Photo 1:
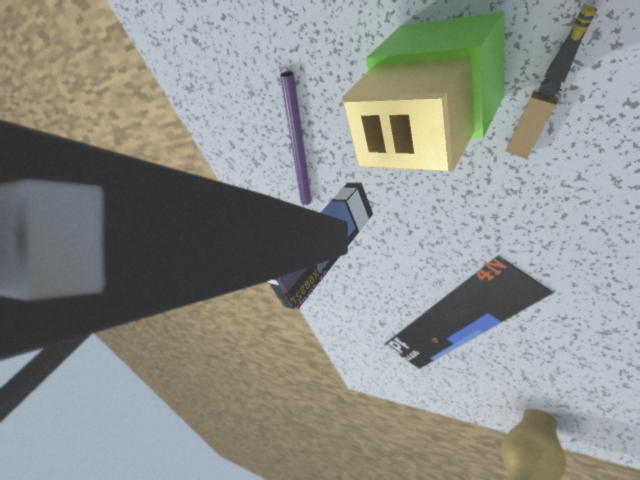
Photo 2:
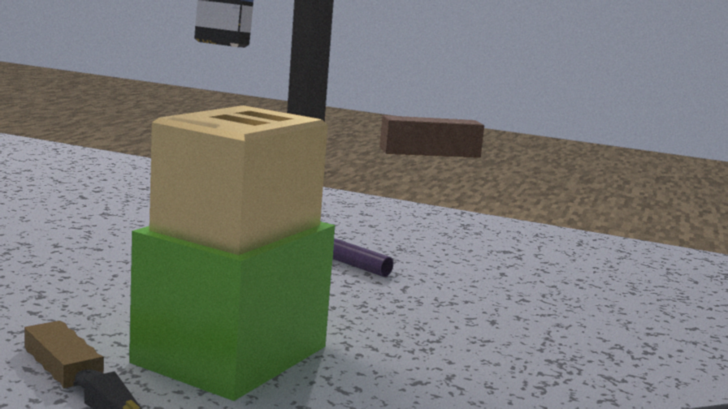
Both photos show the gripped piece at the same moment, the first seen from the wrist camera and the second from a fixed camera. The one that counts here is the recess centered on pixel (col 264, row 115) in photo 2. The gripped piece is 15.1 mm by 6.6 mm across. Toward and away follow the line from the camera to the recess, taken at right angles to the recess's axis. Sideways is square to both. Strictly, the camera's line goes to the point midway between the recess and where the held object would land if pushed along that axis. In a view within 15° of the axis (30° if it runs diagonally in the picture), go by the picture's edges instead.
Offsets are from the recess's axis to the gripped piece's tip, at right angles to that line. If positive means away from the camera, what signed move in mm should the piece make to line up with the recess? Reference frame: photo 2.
-10 mm
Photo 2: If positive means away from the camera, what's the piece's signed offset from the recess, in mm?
+10 mm
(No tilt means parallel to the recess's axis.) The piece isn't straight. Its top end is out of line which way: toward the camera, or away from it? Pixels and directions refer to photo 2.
away
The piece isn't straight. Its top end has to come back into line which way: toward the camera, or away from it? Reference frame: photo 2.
toward
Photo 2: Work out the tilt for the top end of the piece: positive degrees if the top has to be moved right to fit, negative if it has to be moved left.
-2.4°
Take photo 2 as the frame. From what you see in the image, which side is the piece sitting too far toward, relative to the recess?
The left
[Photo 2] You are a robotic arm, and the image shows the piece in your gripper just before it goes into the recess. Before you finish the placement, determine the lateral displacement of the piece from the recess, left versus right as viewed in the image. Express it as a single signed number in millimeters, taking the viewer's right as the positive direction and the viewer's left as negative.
-14 mm
